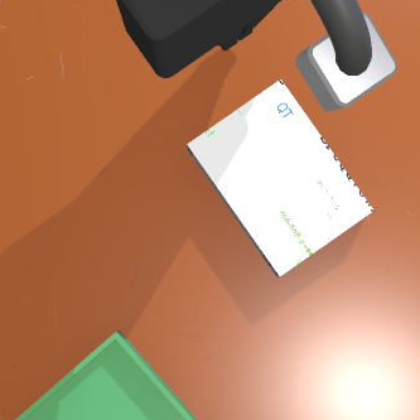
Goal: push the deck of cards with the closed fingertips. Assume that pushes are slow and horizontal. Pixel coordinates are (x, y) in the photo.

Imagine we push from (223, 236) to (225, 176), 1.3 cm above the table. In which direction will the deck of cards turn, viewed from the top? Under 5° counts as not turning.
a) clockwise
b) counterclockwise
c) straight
a
